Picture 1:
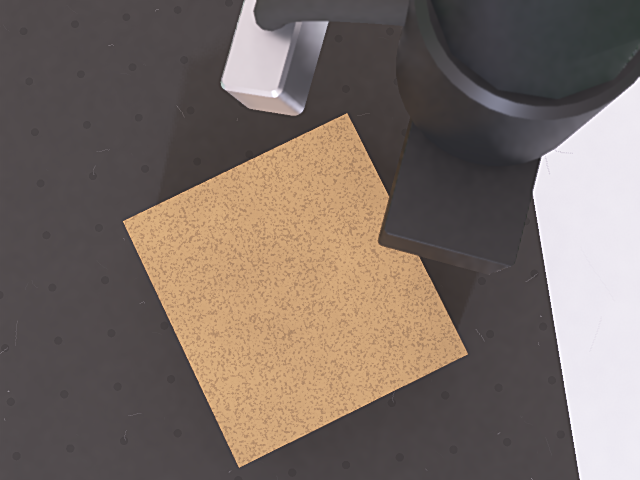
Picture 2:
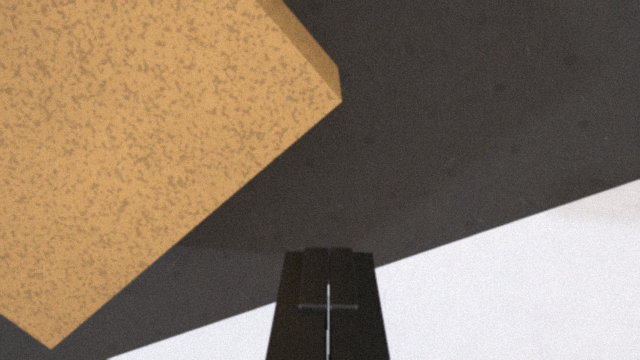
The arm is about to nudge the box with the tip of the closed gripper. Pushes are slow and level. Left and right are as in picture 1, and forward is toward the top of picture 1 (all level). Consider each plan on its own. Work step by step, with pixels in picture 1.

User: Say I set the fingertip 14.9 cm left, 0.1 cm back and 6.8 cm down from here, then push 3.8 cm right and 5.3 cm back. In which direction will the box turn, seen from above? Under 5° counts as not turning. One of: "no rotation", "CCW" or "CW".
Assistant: Center of mass: (296, 290)
Path: (168, 169) to (234, 263)
Looking along the push, its line passes 1.9 cm right of the center of mass.
Pushing on the right turns it counterclockwise.
Answer: CCW

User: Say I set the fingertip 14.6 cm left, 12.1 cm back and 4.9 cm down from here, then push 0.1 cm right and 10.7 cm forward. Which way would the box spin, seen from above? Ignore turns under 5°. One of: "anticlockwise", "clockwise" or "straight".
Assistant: Center of mass: (296, 290)
Path: (164, 387) to (169, 188)
Looking along the push, its line passes 7.0 cm left of the center of mass.
Pushing on the left turns it clockwise.
Answer: clockwise

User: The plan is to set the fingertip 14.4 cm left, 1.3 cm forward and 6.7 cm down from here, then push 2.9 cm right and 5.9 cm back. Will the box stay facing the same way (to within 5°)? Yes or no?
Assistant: Center of mass: (296, 290)
Path: (177, 146) to (227, 251)
Looking along the push, its line passes 2.5 cm right of the center of mass.
Pushing on the right turns it counterclockwise.
Answer: No
